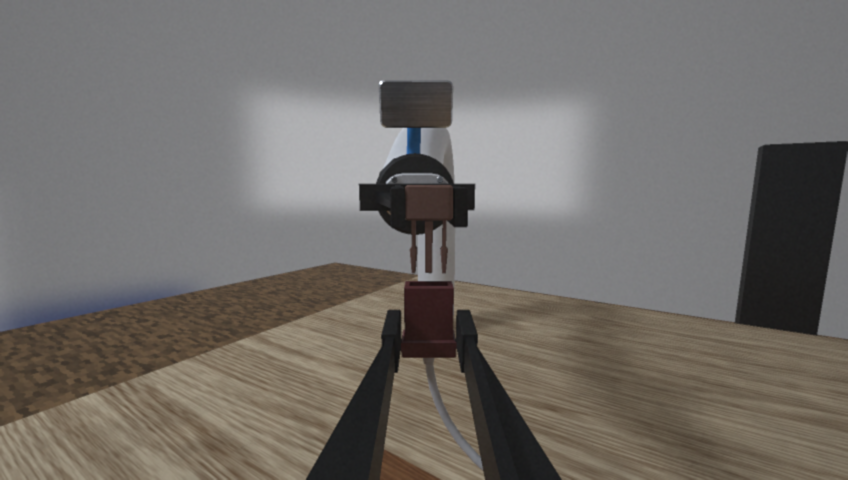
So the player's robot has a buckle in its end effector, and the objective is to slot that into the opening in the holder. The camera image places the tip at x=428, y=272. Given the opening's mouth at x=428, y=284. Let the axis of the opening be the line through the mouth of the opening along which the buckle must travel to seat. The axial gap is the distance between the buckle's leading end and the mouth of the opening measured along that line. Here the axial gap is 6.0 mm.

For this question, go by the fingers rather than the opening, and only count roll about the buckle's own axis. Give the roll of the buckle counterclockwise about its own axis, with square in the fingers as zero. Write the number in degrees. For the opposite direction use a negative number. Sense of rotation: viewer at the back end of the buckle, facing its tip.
-6
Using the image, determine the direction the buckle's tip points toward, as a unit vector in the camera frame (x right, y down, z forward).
[0.00, 0.99, 0.14]
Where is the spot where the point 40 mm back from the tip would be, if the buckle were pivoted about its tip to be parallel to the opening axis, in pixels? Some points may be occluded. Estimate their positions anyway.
x=429, y=187
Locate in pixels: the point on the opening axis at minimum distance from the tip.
x=428, y=271
